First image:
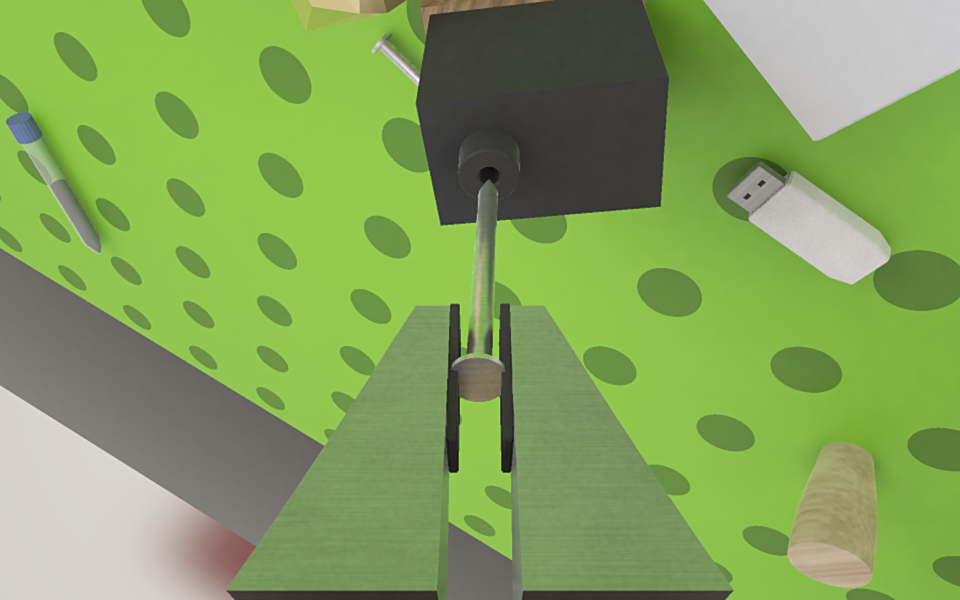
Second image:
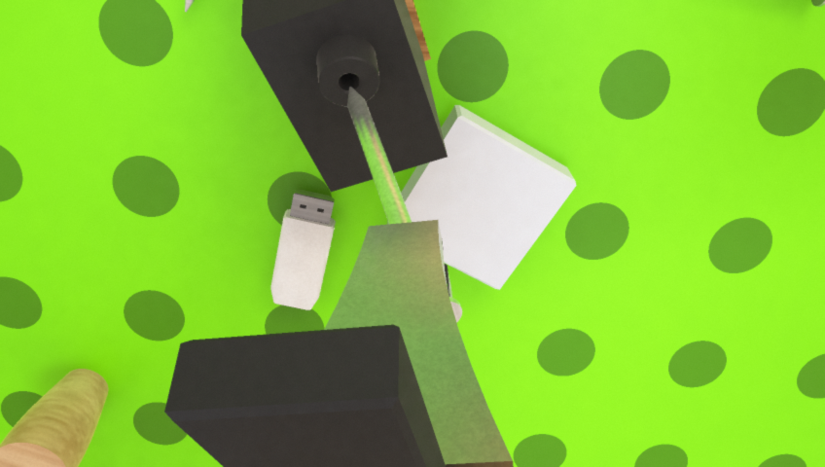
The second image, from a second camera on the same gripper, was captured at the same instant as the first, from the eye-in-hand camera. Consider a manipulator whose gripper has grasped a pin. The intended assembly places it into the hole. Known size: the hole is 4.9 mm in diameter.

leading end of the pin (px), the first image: (489, 180)
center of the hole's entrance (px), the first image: (489, 176)
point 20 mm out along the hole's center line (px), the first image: (488, 233)
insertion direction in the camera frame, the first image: [0.02, -0.70, 0.71]
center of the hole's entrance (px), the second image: (349, 83)
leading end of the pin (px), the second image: (350, 87)
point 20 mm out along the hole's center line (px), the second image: (356, 143)
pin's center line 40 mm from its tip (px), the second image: (396, 210)
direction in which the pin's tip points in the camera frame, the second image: [-0.27, -0.71, 0.64]
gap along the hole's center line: 1.7 mm
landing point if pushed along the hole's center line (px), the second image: (350, 83)
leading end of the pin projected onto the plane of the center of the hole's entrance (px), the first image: (489, 176)
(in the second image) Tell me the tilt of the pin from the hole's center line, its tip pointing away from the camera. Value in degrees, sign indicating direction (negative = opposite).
2
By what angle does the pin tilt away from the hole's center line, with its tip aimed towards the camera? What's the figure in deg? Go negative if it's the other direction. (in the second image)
-2
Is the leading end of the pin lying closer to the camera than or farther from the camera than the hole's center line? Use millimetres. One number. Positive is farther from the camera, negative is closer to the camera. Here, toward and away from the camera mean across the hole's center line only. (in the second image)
0.0
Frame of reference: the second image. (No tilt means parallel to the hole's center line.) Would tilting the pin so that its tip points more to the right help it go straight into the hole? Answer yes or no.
yes
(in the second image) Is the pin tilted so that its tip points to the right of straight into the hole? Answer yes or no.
no
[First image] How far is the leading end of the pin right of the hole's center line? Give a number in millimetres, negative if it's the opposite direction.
0.0
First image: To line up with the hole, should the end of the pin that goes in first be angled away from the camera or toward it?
toward
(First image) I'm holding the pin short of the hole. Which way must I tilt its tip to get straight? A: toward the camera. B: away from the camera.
A
